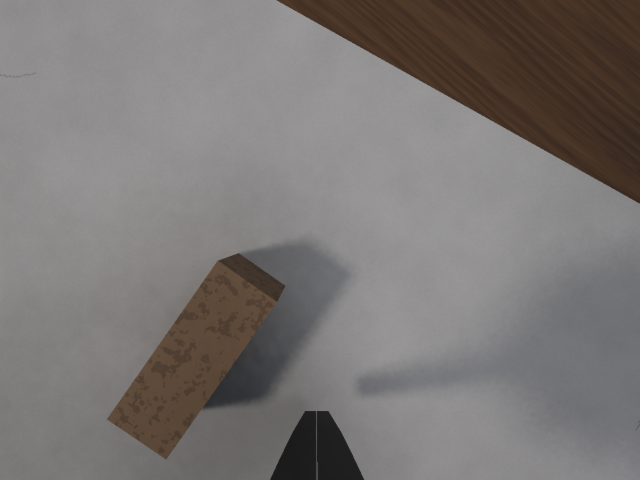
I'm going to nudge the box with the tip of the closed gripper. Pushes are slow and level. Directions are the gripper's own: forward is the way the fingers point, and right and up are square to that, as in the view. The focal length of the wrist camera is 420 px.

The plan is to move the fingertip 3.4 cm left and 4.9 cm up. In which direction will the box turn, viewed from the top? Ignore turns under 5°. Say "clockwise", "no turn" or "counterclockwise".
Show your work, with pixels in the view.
The push goes from [316, 420] to [225, 289].
In the view, it goes mostly up.
The center of mass is at [206, 344]. Projected to the push's height, it's at [201, 349].
The push's line passes right of the center of mass.
Pushing up, right of the center of mass, turns it counterclockwise.
Answer: counterclockwise

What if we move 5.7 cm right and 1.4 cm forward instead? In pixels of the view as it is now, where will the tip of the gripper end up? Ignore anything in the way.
[455, 403]

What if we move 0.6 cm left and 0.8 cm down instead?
[300, 441]
